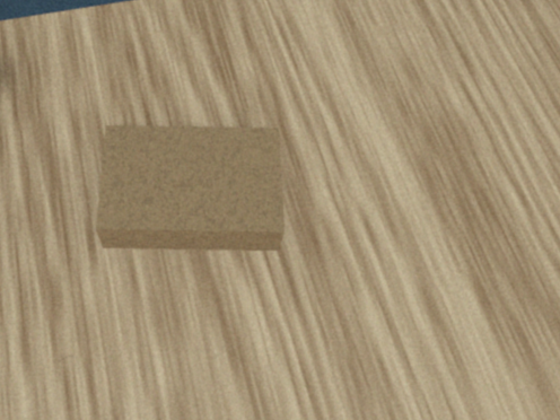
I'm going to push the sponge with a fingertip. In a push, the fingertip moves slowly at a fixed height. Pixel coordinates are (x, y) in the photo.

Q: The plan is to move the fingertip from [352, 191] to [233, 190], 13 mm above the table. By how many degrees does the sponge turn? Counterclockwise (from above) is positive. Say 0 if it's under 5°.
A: 0
